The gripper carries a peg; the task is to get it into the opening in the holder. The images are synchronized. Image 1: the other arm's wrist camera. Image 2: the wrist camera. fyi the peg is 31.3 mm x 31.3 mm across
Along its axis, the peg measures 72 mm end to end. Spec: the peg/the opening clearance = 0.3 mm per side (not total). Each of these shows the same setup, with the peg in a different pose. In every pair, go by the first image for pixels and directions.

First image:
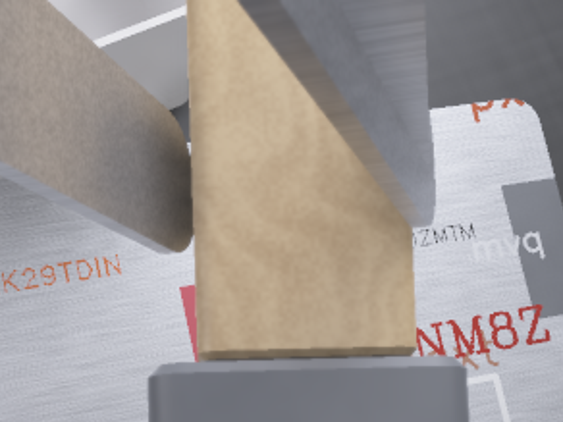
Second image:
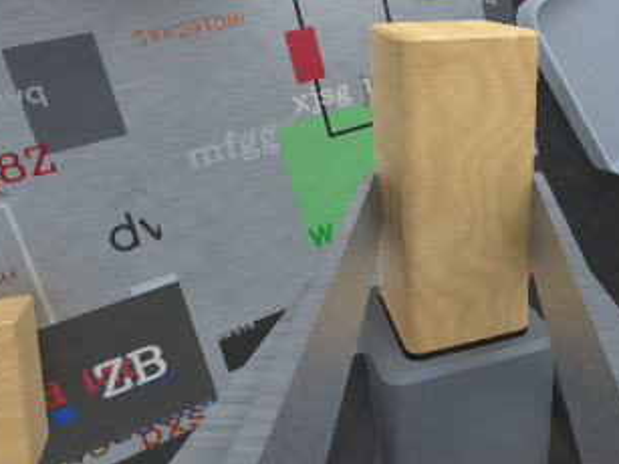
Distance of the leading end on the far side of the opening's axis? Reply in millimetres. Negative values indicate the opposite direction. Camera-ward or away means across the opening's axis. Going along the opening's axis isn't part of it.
0
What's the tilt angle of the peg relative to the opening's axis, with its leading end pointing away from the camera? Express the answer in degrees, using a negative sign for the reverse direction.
0
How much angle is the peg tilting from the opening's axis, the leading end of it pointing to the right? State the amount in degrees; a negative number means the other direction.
0
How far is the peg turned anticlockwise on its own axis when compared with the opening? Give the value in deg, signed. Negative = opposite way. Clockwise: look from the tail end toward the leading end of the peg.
0
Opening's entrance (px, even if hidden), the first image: (301, 375)
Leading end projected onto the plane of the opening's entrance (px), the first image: (301, 375)

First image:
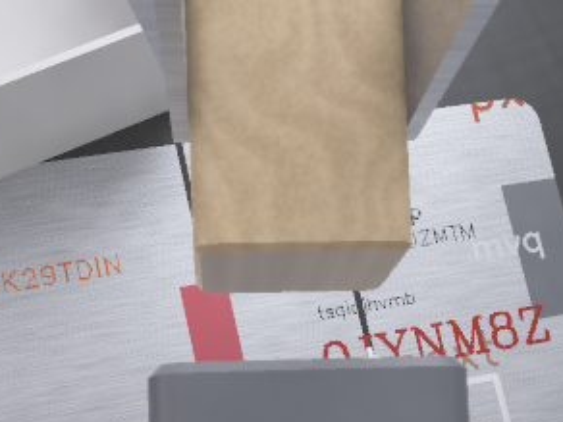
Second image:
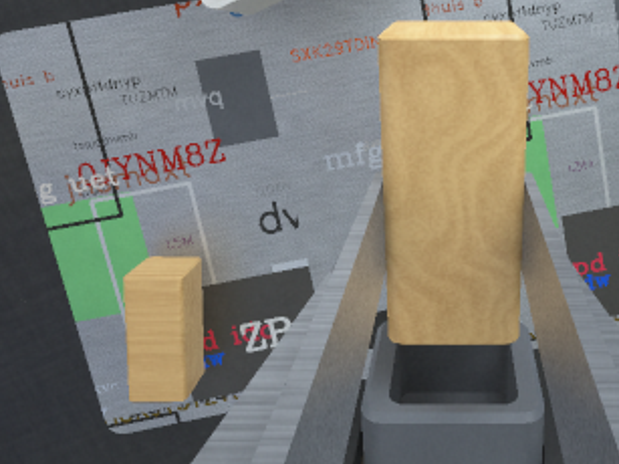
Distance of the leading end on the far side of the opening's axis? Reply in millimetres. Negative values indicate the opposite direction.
0
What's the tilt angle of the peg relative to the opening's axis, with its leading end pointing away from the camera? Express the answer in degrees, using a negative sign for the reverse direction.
0
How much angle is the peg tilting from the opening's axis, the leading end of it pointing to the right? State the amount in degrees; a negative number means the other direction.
0
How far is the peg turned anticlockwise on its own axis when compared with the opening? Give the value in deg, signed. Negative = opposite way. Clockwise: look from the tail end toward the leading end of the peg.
0
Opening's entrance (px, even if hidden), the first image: (301, 375)
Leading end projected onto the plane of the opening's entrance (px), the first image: (301, 375)

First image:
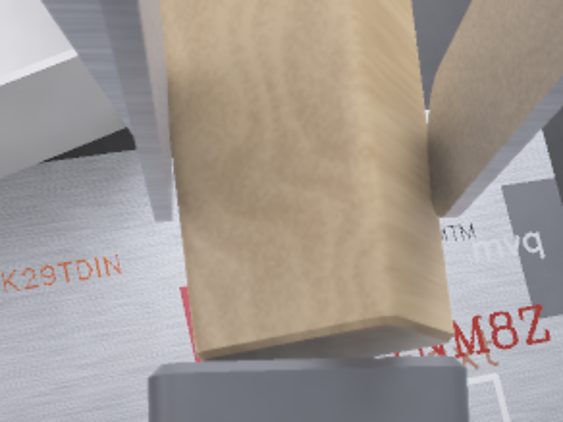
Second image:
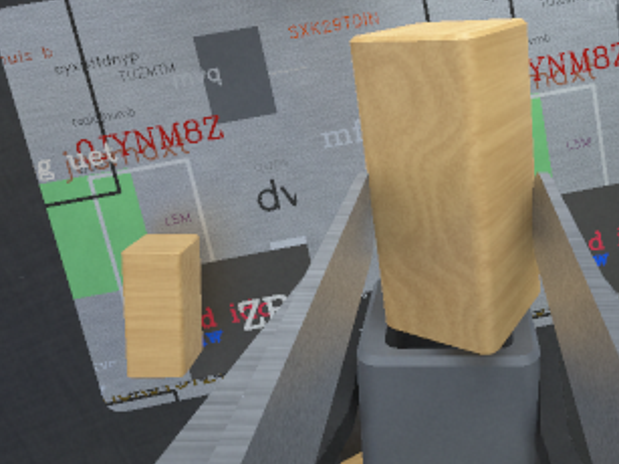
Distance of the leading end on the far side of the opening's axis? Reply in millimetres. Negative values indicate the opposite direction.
-4
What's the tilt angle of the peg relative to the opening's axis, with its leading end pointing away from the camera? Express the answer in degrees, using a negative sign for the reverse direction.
0
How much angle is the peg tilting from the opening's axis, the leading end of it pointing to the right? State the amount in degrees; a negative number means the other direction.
5
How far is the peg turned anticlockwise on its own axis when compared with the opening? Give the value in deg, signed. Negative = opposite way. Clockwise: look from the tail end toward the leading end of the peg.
-30
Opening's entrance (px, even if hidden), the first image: (301, 375)
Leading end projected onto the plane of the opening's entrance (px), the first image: (331, 371)

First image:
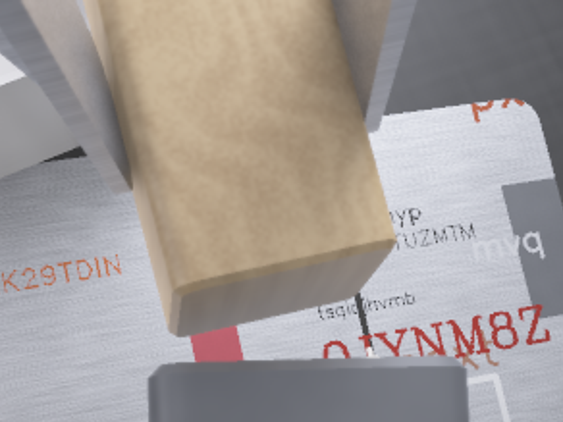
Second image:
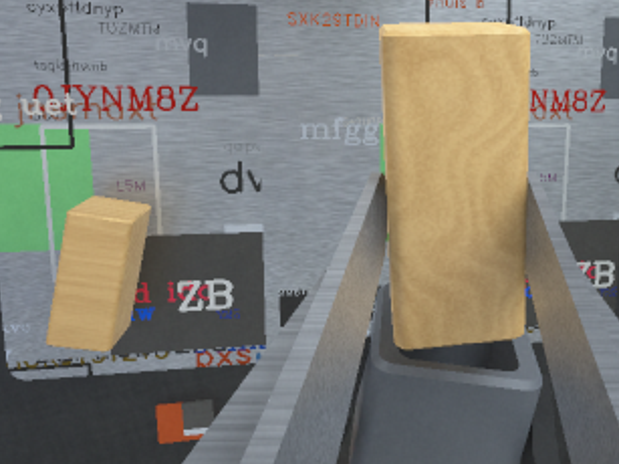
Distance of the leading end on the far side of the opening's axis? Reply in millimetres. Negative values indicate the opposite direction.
-9
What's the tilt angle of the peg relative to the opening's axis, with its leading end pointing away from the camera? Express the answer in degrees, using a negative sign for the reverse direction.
-1
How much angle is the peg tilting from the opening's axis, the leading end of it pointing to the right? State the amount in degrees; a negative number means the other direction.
13
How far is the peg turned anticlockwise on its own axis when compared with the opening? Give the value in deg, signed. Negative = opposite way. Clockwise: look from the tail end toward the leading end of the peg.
4
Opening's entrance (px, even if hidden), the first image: (301, 375)
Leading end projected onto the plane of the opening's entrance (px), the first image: (279, 368)

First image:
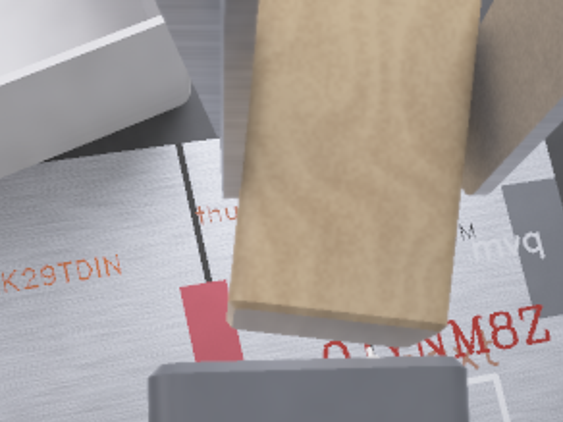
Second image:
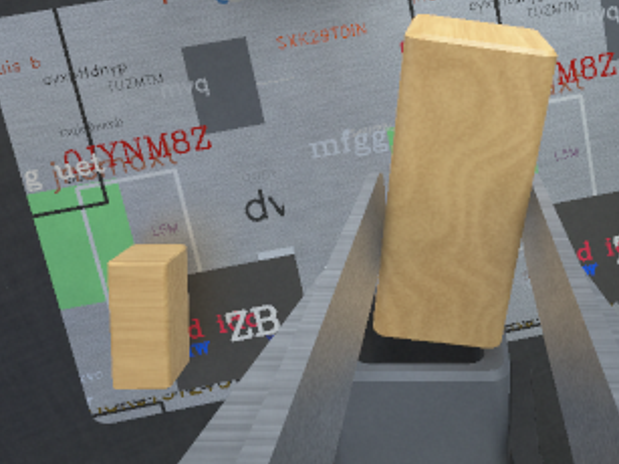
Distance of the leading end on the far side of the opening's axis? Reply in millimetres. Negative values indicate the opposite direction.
-1
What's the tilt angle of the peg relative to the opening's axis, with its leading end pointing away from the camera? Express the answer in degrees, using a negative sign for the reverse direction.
3
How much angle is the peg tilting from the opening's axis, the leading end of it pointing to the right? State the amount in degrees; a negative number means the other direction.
-8
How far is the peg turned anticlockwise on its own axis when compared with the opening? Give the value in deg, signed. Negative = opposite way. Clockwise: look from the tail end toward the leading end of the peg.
0
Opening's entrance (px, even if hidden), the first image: (301, 375)
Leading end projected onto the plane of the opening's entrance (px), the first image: (330, 373)

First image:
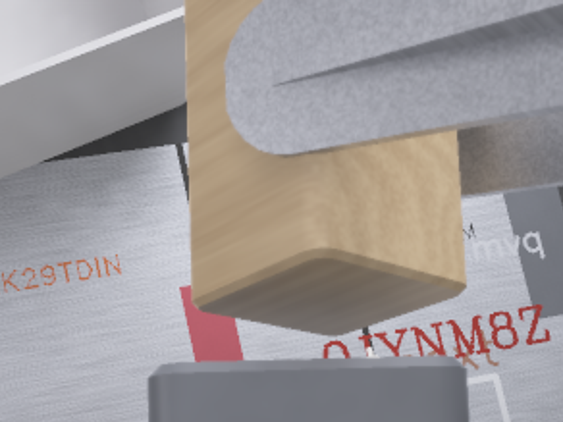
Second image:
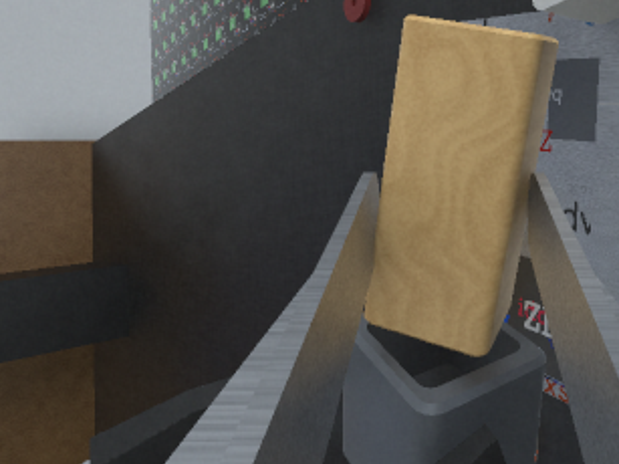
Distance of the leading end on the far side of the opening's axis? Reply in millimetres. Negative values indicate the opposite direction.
-4
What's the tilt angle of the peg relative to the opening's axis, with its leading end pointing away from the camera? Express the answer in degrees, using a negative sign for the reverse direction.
-6
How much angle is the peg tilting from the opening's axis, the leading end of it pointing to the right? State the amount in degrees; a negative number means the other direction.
0
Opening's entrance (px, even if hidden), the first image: (301, 375)
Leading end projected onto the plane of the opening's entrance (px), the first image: (331, 371)
